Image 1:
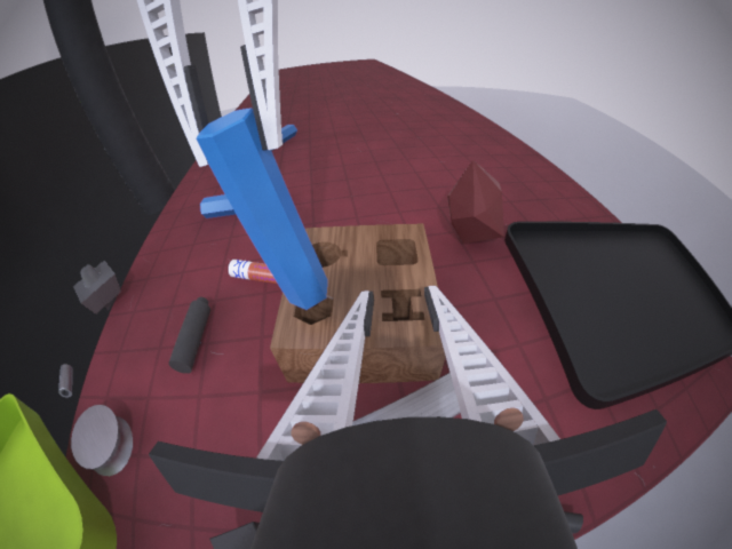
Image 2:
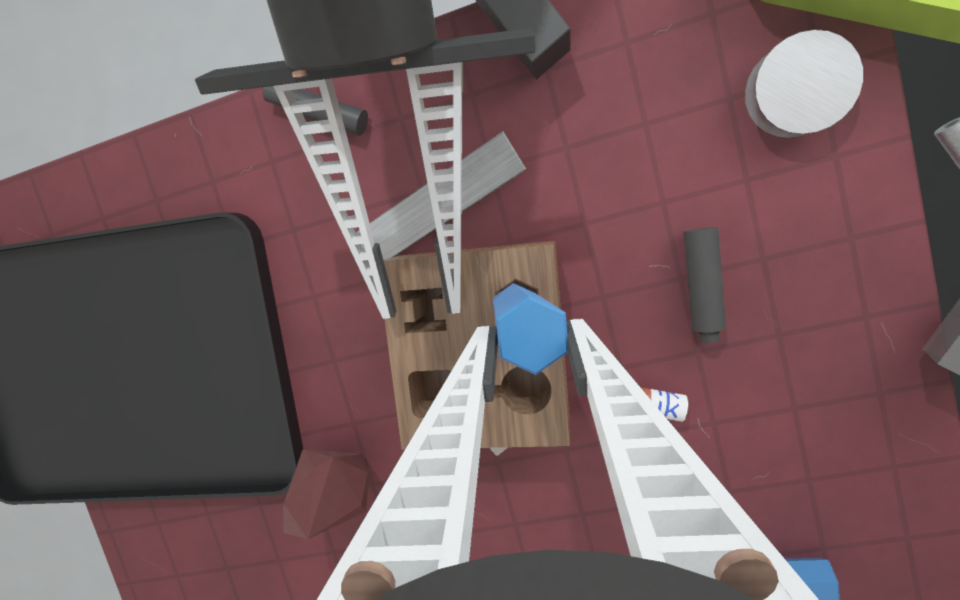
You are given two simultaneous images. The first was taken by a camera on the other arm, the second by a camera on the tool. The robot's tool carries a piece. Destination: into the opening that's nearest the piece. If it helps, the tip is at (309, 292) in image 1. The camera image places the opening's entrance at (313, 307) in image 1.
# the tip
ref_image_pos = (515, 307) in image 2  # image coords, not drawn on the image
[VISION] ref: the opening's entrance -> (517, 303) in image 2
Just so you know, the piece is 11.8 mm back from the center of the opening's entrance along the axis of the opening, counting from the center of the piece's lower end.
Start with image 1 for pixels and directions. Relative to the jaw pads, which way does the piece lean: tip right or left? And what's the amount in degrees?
right, 4°
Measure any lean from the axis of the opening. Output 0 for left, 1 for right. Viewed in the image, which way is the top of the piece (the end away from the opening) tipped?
0
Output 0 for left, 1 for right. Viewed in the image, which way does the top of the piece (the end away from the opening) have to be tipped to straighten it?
1
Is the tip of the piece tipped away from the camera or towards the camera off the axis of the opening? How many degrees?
away, 2°
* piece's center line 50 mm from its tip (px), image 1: (271, 219)
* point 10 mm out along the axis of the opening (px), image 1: (310, 294)
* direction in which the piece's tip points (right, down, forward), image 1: [0.20, 0.65, 0.73]
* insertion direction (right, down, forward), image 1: [0.05, 0.72, 0.69]
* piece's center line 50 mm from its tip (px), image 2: (522, 318)
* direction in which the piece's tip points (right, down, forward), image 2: [0.02, -0.07, 1.00]
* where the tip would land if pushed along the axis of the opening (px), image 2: (517, 303)
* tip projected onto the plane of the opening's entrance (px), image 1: (313, 307)
